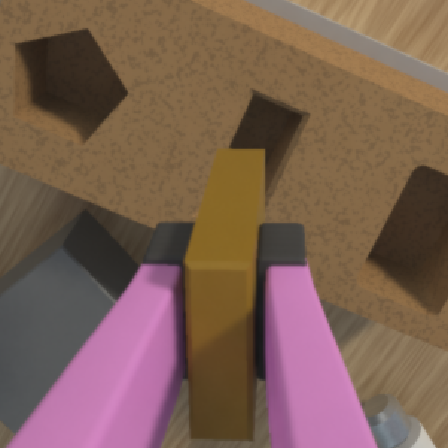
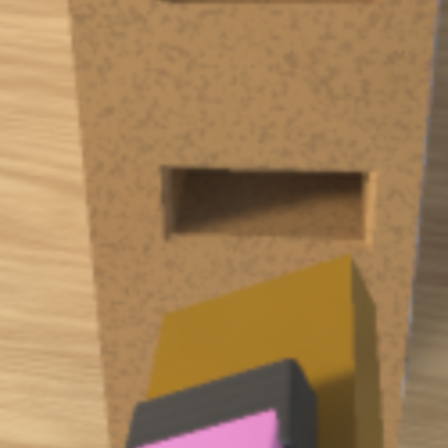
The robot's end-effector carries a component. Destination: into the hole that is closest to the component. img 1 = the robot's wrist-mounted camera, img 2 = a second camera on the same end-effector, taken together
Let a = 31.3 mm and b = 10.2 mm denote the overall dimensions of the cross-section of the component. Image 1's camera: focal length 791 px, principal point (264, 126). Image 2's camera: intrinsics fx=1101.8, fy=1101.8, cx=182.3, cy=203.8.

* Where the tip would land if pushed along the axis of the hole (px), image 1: (248, 171)
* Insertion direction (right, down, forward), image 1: [0.03, -0.27, 0.96]
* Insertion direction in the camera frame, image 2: [0.12, -0.52, 0.85]
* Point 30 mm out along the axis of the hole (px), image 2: (257, 308)
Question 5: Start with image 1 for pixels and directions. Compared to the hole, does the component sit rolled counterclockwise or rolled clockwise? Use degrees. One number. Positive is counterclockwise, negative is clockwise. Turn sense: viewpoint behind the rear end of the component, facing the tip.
24
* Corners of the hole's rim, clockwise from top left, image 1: (253, 94), (303, 117), (247, 233), (199, 213)
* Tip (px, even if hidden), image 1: (241, 214)
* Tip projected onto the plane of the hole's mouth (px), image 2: (276, 208)
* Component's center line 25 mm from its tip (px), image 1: (234, 264)
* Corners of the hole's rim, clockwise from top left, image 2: (168, 171), (368, 177), (364, 244), (171, 237)
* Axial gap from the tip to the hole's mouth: 29.2 mm
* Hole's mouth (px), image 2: (267, 208)
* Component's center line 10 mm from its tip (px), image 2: (265, 346)
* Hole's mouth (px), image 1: (250, 166)
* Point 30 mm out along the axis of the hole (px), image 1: (244, 209)
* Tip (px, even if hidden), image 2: (268, 306)
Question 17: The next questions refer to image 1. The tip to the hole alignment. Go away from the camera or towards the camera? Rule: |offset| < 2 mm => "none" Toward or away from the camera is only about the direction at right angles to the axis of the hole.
none
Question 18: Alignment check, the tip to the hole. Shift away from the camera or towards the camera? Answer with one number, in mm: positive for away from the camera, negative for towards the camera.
-1.6
